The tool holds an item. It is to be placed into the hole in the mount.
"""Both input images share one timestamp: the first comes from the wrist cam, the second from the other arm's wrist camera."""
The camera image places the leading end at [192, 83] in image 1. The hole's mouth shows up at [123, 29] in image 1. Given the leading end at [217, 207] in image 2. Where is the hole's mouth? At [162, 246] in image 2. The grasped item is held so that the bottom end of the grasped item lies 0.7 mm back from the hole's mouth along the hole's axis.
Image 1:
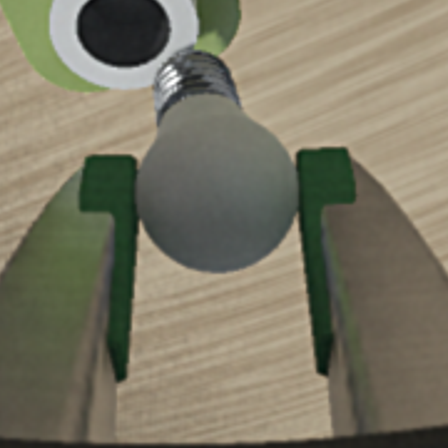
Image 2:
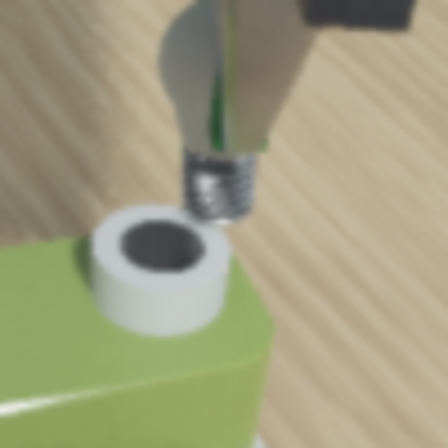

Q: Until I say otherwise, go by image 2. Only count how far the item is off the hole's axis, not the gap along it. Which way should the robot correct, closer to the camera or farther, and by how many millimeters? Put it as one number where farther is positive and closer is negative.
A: -10.5 mm
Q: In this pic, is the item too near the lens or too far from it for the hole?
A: Too far
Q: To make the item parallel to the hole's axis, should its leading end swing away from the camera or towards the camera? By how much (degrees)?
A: away, 5.0°
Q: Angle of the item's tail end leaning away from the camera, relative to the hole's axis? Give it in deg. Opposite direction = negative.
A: 5.0
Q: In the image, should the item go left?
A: Yes
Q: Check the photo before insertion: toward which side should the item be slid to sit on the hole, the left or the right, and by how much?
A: The left, 7.8 mm
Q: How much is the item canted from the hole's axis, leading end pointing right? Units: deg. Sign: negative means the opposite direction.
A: 3.9
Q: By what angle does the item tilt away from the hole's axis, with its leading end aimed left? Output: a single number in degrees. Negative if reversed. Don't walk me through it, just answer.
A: -3.9
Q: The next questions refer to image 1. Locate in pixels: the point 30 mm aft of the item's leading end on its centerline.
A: [224, 222]
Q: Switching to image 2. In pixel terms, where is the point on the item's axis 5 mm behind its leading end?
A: [218, 179]
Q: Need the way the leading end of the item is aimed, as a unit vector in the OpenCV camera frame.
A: [-0.07, 0.81, 0.59]
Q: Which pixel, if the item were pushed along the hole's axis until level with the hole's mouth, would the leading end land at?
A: [216, 211]
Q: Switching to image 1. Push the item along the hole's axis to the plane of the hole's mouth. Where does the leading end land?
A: [191, 80]
